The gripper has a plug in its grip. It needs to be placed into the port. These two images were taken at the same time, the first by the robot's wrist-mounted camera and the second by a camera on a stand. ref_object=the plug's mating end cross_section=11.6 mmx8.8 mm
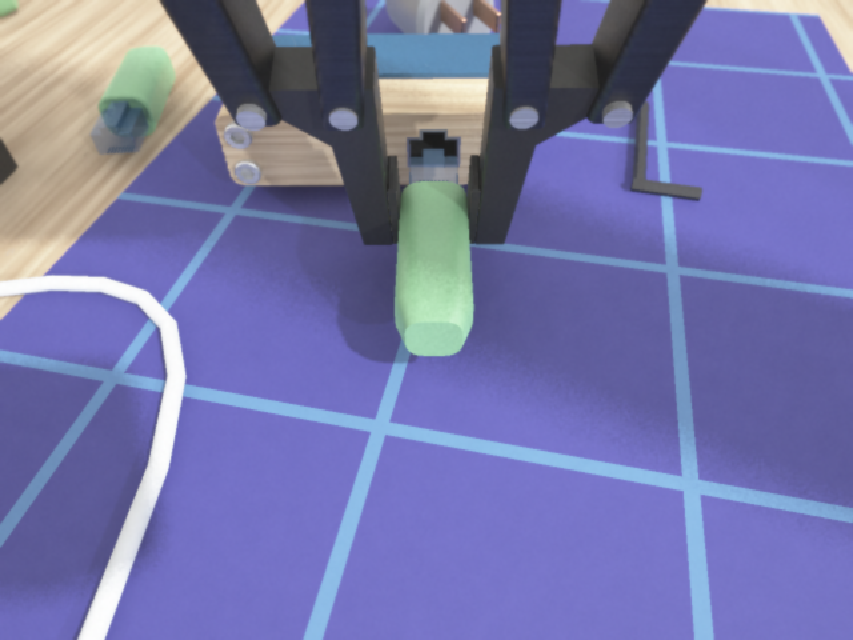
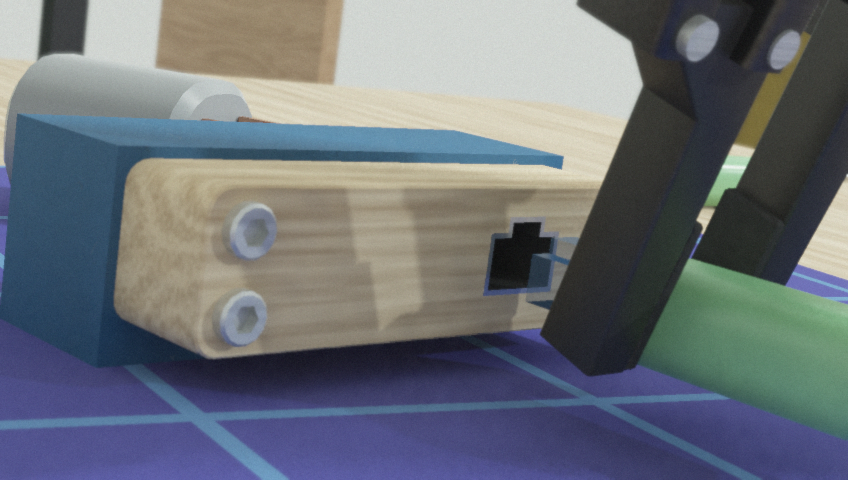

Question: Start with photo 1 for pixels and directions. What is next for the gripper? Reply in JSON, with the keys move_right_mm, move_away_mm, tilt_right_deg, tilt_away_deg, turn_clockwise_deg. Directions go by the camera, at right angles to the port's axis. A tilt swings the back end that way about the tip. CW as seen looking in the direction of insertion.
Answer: {"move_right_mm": 0.0, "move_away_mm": -0.3, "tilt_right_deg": 0, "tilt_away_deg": -1, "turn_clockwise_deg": 0}
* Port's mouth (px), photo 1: [433, 152]
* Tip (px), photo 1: [433, 167]
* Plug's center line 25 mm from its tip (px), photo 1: [433, 232]
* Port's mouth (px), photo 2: [521, 263]
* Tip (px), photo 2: [556, 275]
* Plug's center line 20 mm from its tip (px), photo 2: [671, 313]
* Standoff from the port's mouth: 6.7 mm
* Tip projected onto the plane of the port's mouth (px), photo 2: [521, 265]
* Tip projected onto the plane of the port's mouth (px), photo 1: [433, 153]
